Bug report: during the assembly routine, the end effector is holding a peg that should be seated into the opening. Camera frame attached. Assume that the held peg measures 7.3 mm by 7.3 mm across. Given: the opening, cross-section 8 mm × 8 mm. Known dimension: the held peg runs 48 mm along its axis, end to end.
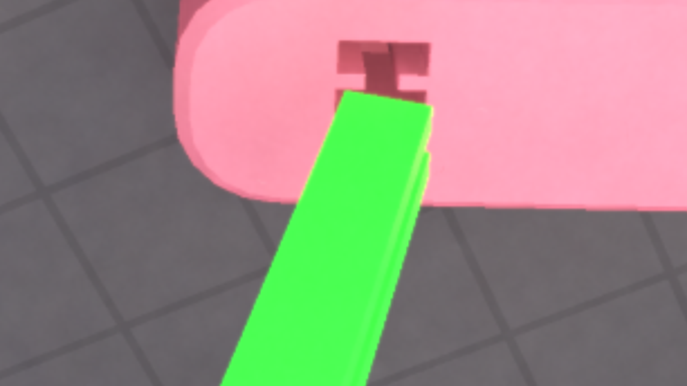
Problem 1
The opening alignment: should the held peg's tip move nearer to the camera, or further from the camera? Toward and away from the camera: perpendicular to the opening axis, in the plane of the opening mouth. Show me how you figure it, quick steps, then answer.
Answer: Tip at (388, 130), opening at (381, 83)
Gap along the axis ≈ 6.4 mm
Pushed straight in, it lands at (380, 91)
Its miss has a component of 8.3 px further from the camera
Scale that way ≈ 9.97 px/mm
Offset = 8.3 / 9.97 = 0.8 mm
=> nearer
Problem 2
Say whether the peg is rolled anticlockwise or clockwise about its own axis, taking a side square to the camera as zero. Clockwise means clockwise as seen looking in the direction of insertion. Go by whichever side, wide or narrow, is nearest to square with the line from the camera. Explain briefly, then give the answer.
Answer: Across its tip, its midline runs from (350, 123) to (426, 137)
Square to the camera, that would run from (352, 116) to (424, 144)
So it's rolled about 14° anticlockwise
=> anticlockwise
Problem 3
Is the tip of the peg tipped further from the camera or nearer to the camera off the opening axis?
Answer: nearer
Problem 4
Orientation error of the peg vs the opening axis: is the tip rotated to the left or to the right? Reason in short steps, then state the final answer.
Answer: Tip at (388, 130)
20 mm back along its center line: (327, 300)
If it were straight, that would be at (418, 281)
The difference has a component of 93.8 px to the left
At about 14.06 px/mm, that's 93.8 / 14.06 = 6.7 mm
Its tail end leans asin(6.7 / 20) = 20° that way, so its tip points to the right
=> right
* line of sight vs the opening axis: 30 degrees
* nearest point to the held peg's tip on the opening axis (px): (389, 121)
